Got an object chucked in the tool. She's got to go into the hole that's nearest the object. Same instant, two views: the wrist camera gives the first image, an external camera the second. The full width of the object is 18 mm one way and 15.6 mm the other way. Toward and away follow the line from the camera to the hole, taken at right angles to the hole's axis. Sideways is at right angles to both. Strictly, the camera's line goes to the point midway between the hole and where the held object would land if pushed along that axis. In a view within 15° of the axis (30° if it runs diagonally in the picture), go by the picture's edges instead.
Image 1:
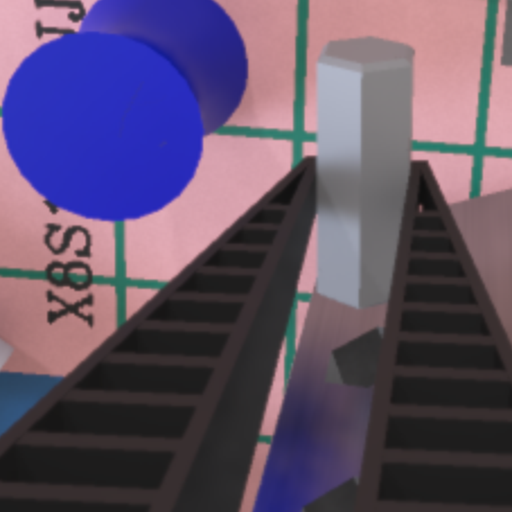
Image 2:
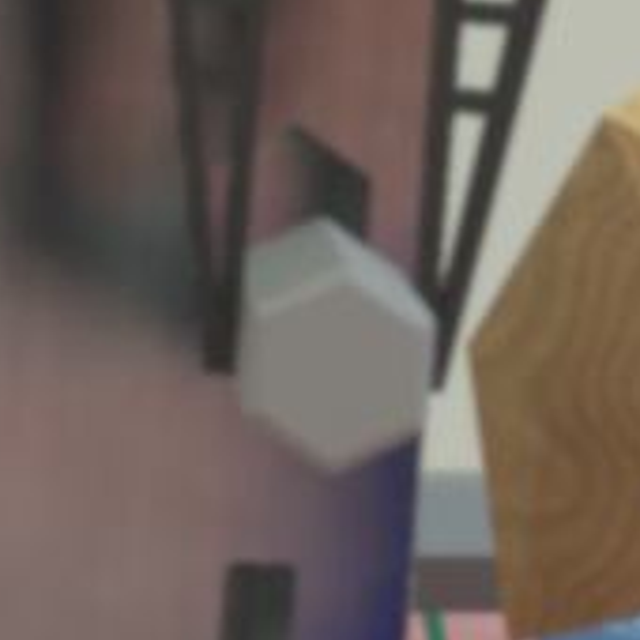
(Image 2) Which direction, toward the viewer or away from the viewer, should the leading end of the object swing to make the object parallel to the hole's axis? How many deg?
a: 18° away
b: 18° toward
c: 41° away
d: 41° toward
b

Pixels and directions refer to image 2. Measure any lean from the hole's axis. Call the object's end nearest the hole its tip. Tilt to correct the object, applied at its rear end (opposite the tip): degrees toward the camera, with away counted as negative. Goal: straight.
-18°
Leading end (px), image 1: [363, 286]
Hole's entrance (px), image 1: [372, 355]
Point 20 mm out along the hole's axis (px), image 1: [338, 257]
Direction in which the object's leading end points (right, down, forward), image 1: [-0.03, 0.95, 0.31]
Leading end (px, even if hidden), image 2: [312, 312]
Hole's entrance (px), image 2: [288, 224]
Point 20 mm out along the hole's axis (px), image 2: [365, 250]
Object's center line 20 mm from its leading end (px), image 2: [324, 337]
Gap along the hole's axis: 9.9 mm
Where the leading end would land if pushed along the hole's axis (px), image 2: [275, 298]
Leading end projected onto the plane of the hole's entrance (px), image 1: [380, 333]

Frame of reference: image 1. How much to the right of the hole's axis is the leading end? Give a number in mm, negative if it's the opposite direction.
+2.6
